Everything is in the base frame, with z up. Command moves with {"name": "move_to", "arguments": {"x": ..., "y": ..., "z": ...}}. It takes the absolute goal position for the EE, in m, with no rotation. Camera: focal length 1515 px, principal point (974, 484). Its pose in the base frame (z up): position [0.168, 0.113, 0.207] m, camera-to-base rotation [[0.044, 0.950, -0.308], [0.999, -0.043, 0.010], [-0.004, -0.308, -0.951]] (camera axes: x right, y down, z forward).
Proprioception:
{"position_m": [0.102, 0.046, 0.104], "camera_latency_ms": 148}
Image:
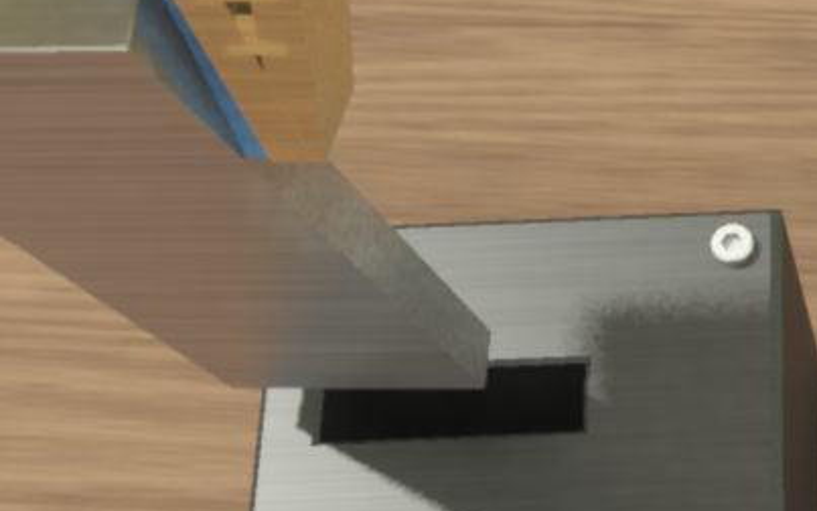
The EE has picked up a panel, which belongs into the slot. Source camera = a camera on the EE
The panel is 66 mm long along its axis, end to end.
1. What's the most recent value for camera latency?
148 ms

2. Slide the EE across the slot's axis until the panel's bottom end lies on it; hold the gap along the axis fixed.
{"name": "move_to", "arguments": {"x": 0.104, "y": 0.053, "z": 0.104}}
